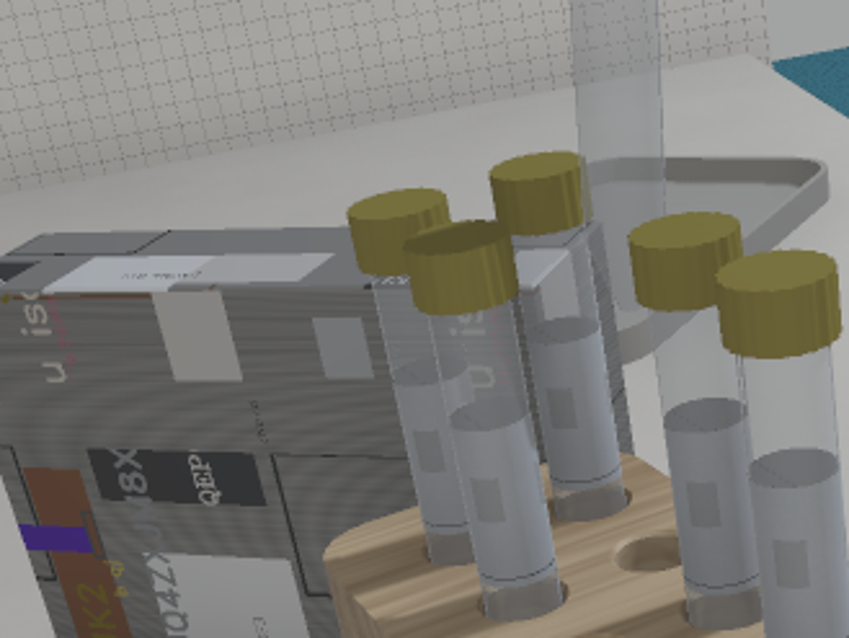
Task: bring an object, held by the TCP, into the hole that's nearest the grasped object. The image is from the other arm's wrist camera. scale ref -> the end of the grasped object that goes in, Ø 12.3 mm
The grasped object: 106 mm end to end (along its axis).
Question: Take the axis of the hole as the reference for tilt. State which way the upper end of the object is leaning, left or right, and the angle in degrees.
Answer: Right, 4.7 degrees

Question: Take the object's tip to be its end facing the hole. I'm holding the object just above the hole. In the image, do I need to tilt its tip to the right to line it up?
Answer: Yes

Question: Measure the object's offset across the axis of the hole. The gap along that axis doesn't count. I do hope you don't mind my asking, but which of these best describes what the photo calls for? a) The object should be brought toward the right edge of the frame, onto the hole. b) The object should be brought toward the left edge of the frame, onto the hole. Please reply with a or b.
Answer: b

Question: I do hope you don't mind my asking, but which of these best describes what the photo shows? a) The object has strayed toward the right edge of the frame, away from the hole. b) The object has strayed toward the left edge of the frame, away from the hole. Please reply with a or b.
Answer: a

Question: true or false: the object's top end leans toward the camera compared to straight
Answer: true
